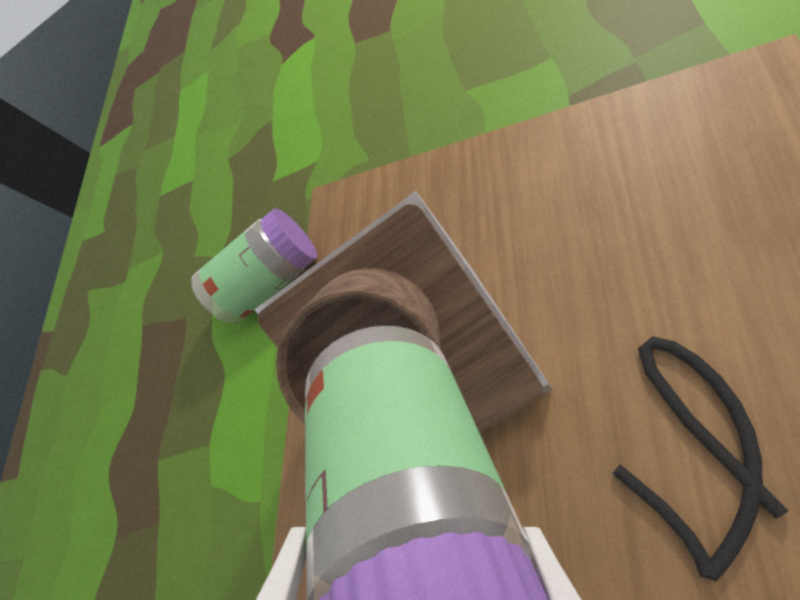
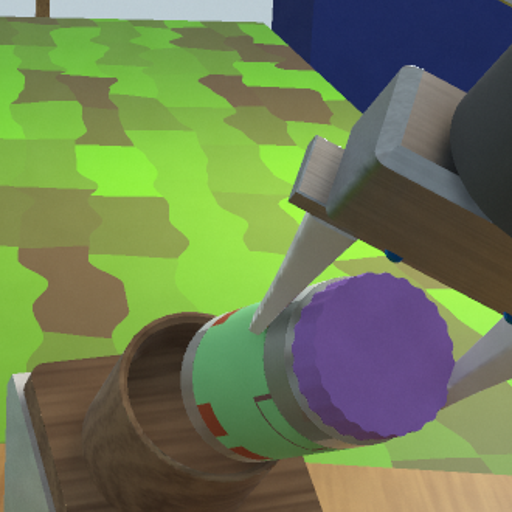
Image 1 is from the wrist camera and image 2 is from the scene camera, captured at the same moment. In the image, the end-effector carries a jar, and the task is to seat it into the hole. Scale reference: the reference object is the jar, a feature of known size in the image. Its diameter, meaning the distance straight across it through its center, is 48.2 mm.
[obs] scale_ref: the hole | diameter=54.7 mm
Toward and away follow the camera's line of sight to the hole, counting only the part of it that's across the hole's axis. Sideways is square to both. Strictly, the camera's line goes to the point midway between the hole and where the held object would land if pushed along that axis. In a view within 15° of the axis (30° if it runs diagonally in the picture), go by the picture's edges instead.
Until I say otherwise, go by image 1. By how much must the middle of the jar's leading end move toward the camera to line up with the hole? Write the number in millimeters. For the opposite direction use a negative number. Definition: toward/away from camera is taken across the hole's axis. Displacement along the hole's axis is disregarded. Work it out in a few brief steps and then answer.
Image 1: leading end at (377, 382), hole at (358, 372)
Image 2: leading end at (245, 386), hole at (209, 393)
Let g be the gap along the axis, d the offset away from image 1's camera, and s the offset to the right in image 1
s ≈ 7.6 mm
In image 1 it looks 0.9 mm out along the axis: 0.43 g + 0.9 d - 0.05 s = 0.9
In image 2 it looks 8.8 mm out along the axis: 0.57 g - 0.82 d - 0.04 s = 8.8
Solving: g = 10.7 mm, d = -3.7 mm
Final answer: -3.7

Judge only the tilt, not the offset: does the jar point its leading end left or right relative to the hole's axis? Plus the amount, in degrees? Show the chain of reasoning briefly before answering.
Leading end at (377, 382)
50 mm back along its center line: (408, 517)
If it were straight, that would be at (354, 477)
The difference has a component of 66.0 px right
At about 4.25 px/mm, that's 66.0 / 4.25 = 15.5 mm
Its rear end leans asin(15.5 / 50) = 18° that way, so its leading end points left
Final answer: 18° left

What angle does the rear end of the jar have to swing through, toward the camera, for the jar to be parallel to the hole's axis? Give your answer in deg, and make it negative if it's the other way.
11

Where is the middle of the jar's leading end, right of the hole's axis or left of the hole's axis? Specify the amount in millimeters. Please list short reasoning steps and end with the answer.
Leading end at (377, 382), hole at (358, 372)
Gap along the axis ≈ 10.8 mm
Pushed straight in, it lands at (381, 369)
Its miss has a component of 20.9 px right
Scale that way ≈ 2.74 px/mm
Offset = 20.9 / 2.74 = 7.6 mm
Final answer: 7.6 mm right
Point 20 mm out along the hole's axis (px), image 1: (348, 397)
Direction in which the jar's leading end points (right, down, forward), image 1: [-0.19, -0.50, 0.85]
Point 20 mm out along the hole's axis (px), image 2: (230, 364)
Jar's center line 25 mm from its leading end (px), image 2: (284, 377)
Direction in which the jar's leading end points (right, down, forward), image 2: [-0.38, 0.24, 0.89]
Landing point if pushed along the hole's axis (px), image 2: (233, 401)

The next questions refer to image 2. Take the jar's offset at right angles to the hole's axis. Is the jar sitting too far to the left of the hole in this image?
No

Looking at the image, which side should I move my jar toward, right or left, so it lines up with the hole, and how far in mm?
Left, 7.7 mm
